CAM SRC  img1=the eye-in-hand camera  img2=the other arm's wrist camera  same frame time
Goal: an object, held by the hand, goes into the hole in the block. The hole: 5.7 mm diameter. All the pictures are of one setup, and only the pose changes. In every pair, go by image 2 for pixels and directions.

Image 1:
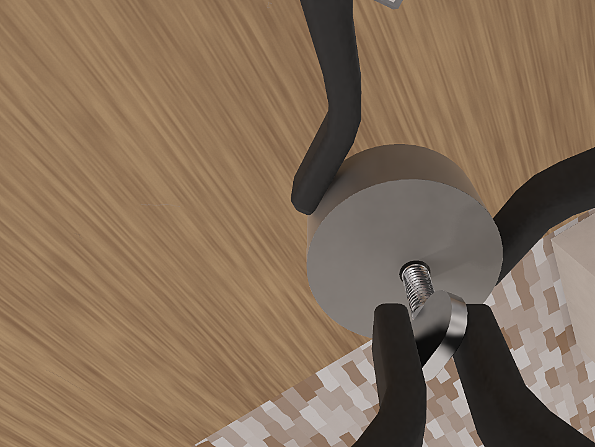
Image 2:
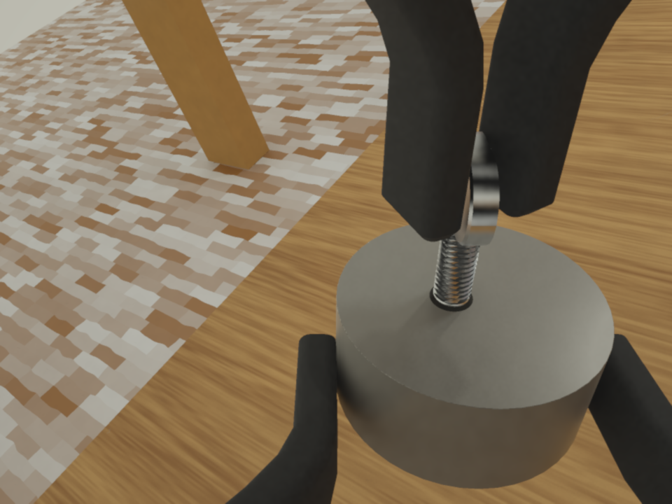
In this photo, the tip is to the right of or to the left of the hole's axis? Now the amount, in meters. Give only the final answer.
0.0000 m
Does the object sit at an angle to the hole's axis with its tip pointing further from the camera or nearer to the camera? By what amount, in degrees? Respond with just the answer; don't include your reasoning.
0°
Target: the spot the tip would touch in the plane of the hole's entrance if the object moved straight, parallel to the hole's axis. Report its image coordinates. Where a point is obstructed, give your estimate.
(451, 296)
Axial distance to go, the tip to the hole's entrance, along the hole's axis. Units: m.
0.0003 m

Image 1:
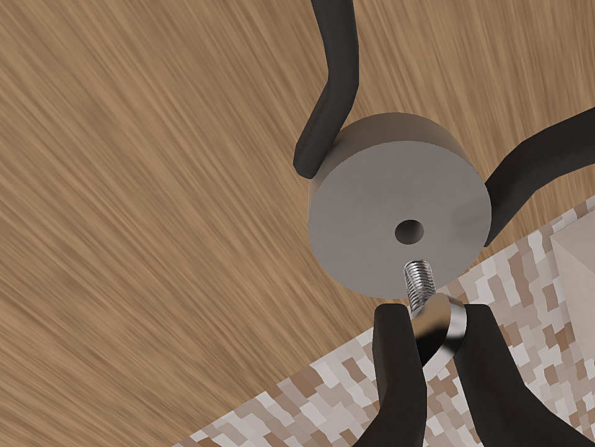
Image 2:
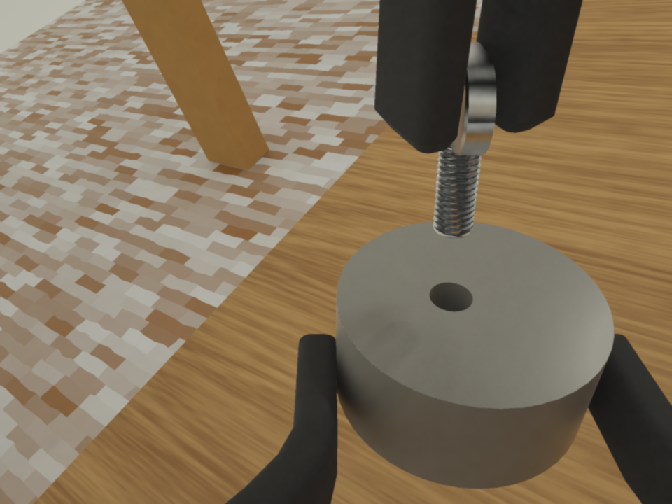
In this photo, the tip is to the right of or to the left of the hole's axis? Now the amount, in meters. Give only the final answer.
Left, 0.0012 m
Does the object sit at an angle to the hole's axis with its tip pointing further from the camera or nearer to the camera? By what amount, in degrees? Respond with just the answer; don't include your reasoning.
Nearer, 5°
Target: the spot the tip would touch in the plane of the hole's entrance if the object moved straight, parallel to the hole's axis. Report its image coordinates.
(443, 288)
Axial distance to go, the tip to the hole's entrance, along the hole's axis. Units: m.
0.0099 m
